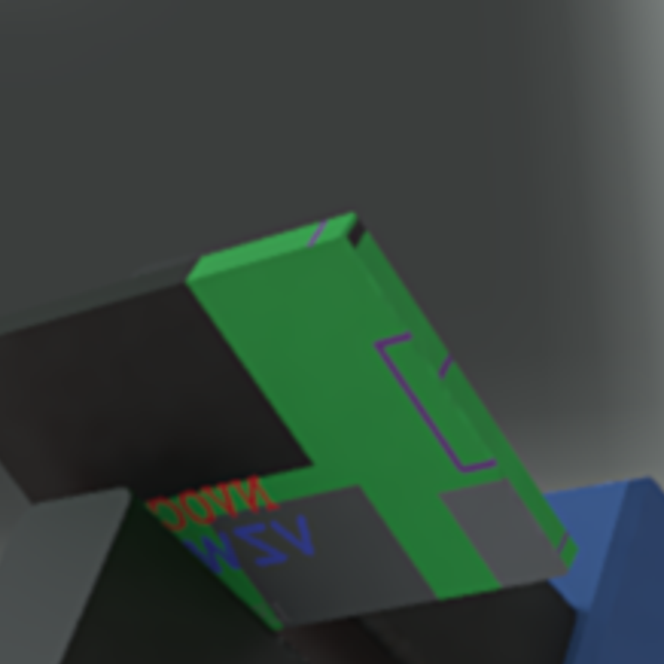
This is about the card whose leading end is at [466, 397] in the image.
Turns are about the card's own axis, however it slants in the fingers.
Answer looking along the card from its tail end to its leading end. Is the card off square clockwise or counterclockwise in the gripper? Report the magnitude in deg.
11° counterclockwise
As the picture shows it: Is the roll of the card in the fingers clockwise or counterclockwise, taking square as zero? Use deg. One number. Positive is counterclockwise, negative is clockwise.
-11
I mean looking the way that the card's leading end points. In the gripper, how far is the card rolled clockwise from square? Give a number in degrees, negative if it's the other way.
-11
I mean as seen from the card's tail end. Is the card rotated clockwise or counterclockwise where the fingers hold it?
counterclockwise
